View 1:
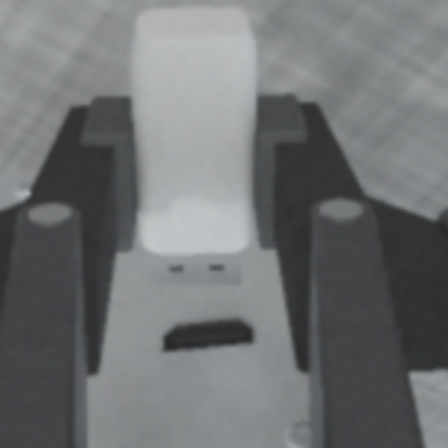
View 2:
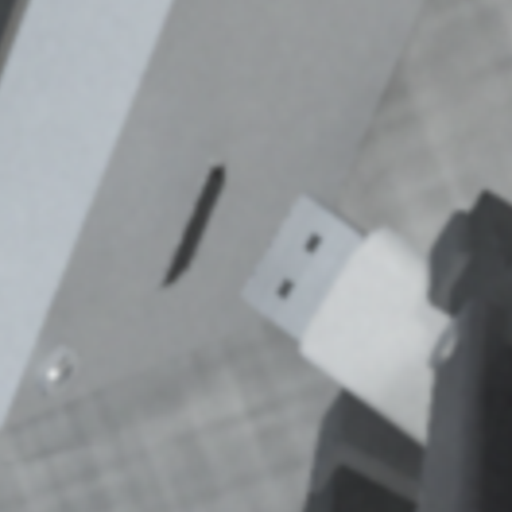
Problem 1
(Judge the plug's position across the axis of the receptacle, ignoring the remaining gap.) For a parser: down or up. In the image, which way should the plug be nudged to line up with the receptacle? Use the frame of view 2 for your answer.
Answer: down
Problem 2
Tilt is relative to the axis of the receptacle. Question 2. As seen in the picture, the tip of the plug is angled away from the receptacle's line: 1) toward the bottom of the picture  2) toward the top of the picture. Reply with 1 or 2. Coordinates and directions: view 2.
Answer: 2
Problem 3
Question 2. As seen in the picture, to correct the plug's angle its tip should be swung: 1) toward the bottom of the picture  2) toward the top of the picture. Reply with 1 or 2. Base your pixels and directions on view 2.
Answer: 1
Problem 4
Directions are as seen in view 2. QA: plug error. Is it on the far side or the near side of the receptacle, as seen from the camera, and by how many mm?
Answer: Far side, 5.6 mm
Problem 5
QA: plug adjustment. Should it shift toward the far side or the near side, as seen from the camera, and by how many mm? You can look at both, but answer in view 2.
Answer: Near side, 5.6 mm
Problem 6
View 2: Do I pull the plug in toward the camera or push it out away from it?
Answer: Pull it in toward the camera, 5.6 mm.
